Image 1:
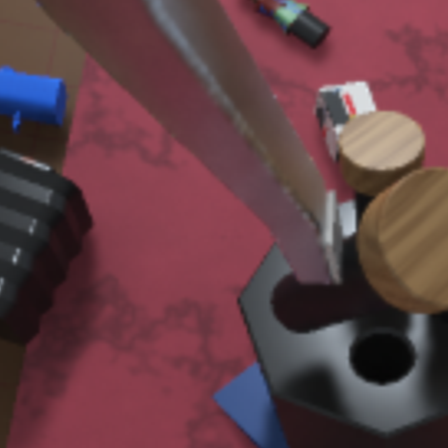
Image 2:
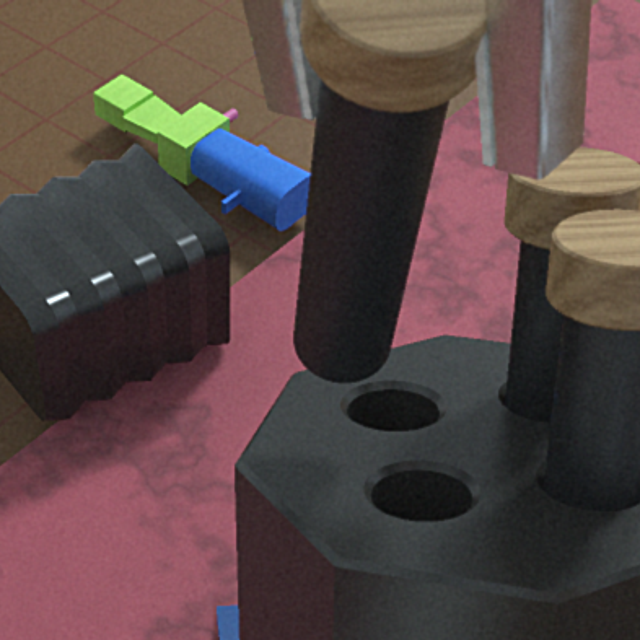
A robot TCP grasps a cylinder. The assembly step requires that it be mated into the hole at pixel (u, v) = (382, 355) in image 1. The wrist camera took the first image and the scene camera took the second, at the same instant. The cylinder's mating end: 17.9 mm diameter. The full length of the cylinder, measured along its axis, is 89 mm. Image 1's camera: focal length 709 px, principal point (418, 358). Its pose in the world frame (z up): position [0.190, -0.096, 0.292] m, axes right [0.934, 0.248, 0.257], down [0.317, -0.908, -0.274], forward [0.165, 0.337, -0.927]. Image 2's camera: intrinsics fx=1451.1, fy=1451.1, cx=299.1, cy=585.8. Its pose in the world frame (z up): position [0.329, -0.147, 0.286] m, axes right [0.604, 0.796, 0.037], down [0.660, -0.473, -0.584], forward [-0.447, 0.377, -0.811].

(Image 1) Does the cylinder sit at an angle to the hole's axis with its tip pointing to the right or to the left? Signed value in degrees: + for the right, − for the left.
-20

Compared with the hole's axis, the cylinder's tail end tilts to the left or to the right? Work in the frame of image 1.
Right
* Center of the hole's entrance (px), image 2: (422, 490)
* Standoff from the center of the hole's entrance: 20 mm

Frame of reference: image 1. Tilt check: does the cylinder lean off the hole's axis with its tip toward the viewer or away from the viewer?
Away
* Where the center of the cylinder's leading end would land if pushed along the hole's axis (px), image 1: (309, 339)
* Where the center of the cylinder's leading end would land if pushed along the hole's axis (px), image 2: (340, 437)

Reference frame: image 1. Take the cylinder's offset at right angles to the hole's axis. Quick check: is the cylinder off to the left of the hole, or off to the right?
It's off to the left.

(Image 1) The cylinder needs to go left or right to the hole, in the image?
Right
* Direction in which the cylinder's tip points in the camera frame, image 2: [-0.06, 0.34, 0.94]
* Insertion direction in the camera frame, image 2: [0.00, 0.81, 0.58]
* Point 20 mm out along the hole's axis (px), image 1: (381, 320)

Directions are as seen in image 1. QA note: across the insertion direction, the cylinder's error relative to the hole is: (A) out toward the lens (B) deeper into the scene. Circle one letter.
B

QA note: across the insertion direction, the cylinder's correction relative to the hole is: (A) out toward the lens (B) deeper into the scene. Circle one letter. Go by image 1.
A
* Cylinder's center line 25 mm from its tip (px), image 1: (329, 290)
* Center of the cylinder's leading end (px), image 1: (301, 302)
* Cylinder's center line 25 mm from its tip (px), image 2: (355, 262)
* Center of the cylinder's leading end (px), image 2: (342, 339)

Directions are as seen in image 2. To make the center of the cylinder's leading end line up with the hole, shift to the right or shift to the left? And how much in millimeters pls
15 mm right
